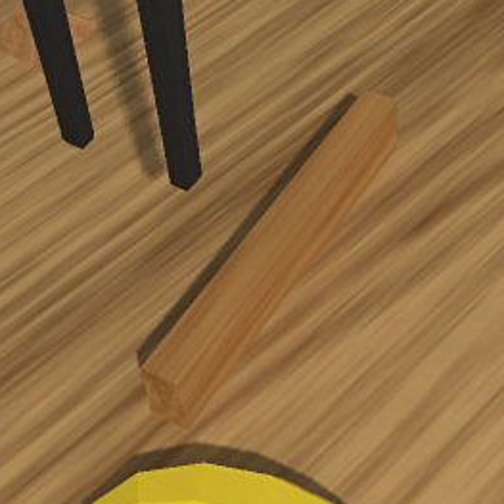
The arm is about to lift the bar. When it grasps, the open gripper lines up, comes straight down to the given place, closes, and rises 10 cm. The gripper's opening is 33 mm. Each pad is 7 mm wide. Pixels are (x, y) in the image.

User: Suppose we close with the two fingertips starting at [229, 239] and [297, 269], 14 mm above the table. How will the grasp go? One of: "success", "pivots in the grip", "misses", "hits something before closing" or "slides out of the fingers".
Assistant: success
